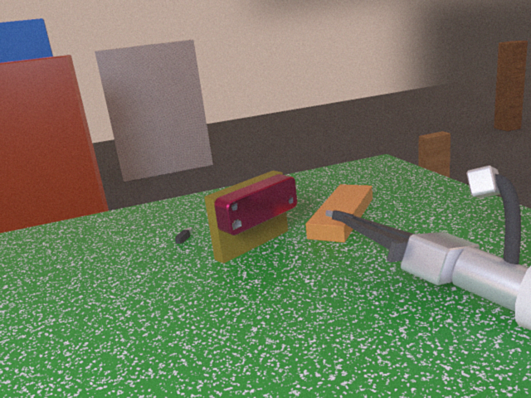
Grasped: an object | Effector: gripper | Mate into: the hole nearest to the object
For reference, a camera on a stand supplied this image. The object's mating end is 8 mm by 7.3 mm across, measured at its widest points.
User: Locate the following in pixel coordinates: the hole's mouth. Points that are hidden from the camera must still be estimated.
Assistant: (290, 200)

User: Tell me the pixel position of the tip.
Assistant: (327, 212)

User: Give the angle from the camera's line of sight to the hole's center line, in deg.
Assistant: 48°

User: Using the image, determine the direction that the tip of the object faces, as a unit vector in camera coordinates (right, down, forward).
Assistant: [-0.68, -0.18, 0.71]

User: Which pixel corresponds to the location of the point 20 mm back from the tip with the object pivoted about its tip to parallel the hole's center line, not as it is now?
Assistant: (339, 216)

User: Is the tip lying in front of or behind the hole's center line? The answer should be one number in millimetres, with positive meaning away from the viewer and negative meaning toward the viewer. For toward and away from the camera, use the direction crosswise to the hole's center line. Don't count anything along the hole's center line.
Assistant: +1

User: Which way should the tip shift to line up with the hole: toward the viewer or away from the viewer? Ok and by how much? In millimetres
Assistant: Toward, 1 mm

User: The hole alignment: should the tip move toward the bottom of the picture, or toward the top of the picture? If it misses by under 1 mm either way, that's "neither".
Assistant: Up

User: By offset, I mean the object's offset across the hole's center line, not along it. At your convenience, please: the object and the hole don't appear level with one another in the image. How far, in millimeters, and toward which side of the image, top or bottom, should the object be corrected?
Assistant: Toward the top, 3 mm

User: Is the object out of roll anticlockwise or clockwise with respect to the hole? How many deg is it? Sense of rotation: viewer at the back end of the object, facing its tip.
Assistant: Can't tell exactly from this view: probably between 64° clockwise and 5° clockwise. I'd look again from closer, or from another side.
